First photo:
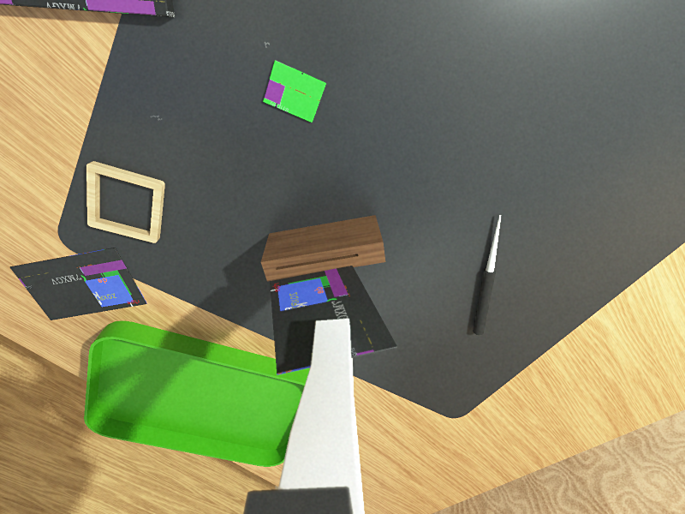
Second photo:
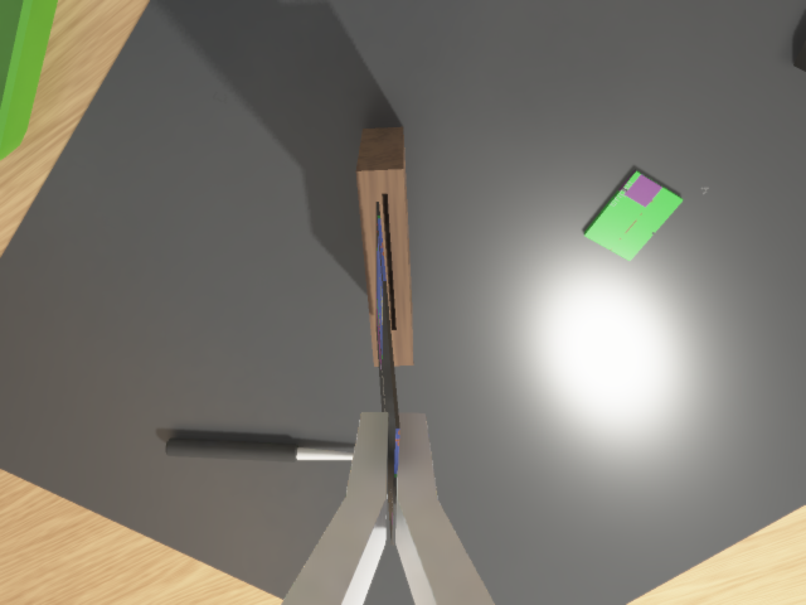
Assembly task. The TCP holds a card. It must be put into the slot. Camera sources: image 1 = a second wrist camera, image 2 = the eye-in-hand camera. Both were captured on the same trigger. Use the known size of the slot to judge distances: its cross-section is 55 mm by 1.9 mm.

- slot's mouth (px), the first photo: [316, 261]
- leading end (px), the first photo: [311, 273]
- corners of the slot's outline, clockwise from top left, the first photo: [275, 267], [357, 253], [357, 256], [276, 269]
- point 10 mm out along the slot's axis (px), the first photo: [316, 270]
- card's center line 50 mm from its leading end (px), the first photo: [324, 315]
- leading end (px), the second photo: [377, 267]
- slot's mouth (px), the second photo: [389, 266]
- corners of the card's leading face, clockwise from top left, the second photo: [376, 204], [379, 204], [378, 320], [375, 320]
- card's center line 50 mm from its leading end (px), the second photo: [386, 381]
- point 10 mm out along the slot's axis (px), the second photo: [389, 281]
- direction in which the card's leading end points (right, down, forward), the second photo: [-0.08, -0.70, 0.71]
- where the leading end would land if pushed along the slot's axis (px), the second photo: [377, 257]
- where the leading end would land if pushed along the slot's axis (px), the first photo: [312, 267]
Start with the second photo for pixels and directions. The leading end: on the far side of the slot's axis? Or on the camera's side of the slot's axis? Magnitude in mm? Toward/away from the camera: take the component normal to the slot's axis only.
camera's side, 3.4 mm
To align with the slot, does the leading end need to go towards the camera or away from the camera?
away
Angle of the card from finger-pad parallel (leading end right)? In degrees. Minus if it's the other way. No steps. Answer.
-5
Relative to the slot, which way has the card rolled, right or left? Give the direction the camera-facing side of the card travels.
right
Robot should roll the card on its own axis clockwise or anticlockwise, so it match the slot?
anticlockwise
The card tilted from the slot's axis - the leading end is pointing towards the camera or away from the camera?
towards
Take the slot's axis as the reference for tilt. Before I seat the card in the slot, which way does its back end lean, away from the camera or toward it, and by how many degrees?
Away from the camera, by 10 degrees.
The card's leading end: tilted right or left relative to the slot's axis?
left
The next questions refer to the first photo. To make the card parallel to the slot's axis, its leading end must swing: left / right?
right
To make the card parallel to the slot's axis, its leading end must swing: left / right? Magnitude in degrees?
right, 9 deg
